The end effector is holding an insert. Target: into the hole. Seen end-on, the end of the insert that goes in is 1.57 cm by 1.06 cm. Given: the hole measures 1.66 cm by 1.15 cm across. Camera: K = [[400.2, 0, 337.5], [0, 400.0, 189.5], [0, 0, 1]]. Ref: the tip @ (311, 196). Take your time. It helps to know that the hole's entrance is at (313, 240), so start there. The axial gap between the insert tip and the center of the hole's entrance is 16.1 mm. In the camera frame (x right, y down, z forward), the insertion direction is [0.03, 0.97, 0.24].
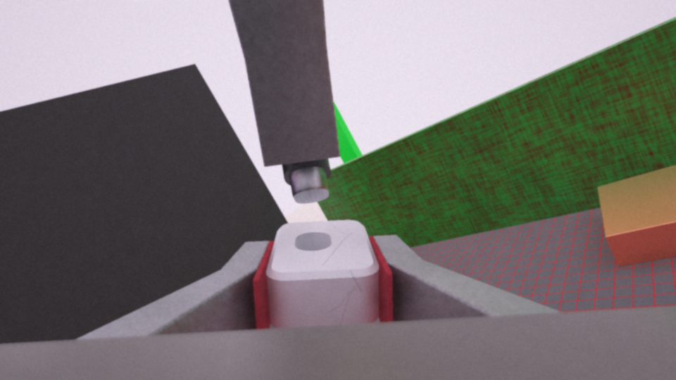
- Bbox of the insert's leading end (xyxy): [293, 188, 328, 203]
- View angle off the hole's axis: 69°
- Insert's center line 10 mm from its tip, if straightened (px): (310, 163)
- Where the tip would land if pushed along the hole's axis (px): (313, 248)

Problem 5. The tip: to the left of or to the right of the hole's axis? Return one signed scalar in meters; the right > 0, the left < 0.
0.0001

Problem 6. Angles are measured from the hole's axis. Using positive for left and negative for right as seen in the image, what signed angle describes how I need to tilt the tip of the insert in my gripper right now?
7°

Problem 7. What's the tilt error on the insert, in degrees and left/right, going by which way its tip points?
7° right

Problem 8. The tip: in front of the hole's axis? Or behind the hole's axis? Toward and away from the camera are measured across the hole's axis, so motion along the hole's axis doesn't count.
In front

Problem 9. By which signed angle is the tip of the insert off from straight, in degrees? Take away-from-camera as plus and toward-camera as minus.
-30°

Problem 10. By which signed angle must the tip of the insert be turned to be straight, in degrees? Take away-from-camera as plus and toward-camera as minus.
+30°
